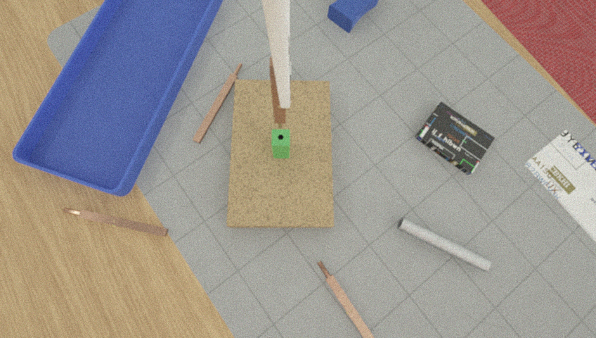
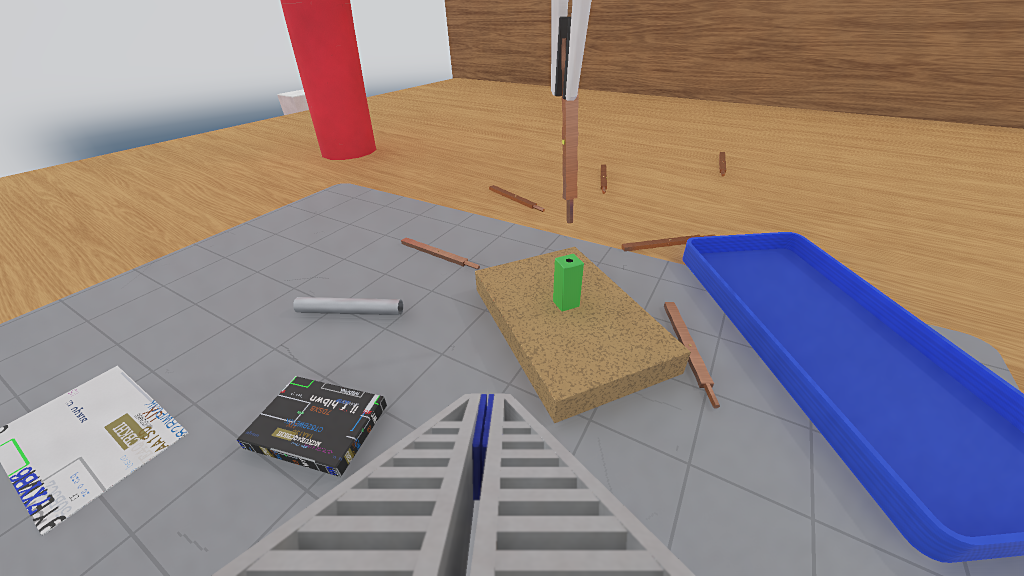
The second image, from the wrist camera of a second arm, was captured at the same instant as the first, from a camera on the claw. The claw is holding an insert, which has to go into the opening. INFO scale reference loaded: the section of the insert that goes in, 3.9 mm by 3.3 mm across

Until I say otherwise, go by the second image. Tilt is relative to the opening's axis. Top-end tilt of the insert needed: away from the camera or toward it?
The top end needs tilting 5° toward the camera.
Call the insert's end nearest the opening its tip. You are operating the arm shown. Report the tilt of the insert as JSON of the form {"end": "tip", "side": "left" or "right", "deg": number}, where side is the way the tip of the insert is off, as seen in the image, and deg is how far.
{"end": "tip", "side": "right", "deg": 4}
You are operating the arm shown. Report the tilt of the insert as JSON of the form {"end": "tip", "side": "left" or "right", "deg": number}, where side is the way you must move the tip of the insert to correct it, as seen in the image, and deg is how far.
{"end": "tip", "side": "left", "deg": 4}
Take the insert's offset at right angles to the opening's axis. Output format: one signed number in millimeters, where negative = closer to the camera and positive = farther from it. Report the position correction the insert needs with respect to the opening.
-1.2
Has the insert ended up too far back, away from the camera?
Yes
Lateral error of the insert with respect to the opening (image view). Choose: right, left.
Left
